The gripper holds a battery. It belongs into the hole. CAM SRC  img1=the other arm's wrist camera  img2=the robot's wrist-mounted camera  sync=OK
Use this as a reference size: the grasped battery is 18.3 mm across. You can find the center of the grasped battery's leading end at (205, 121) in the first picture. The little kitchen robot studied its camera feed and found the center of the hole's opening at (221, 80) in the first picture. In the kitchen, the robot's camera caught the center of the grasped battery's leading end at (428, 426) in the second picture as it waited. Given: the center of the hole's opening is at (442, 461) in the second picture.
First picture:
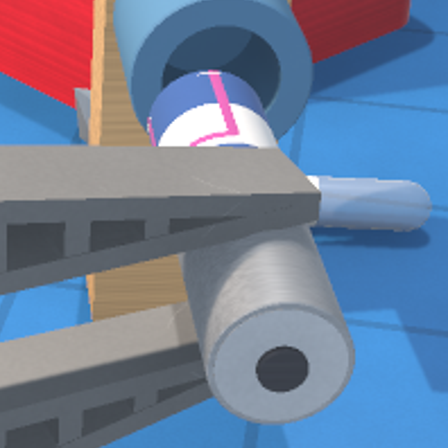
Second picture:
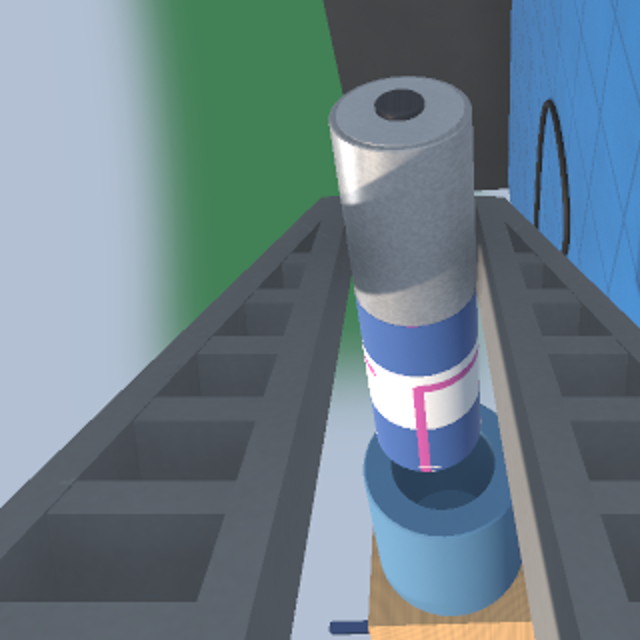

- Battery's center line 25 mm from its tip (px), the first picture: (230, 201)
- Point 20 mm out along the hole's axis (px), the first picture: (240, 134)
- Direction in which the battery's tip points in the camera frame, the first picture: [-0.08, -0.45, 0.89]
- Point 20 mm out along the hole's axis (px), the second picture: (436, 395)
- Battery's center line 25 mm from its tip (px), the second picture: (419, 327)
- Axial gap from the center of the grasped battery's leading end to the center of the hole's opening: 18 mm
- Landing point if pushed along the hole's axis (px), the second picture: (435, 487)
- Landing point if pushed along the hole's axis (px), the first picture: (189, 72)
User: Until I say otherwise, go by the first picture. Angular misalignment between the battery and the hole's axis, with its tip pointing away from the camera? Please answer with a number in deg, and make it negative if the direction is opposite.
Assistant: -0.8
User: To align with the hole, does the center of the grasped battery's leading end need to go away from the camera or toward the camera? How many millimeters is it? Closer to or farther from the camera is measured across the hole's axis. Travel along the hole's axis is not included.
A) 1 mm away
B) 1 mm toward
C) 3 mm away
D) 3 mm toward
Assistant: C
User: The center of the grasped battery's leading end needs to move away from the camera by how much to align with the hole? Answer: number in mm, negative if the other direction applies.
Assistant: +3
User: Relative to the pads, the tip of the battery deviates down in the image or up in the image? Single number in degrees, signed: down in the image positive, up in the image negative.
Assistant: +3.9
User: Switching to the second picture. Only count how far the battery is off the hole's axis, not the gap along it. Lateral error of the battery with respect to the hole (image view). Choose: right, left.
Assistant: Left
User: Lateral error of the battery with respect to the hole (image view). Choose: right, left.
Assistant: Left
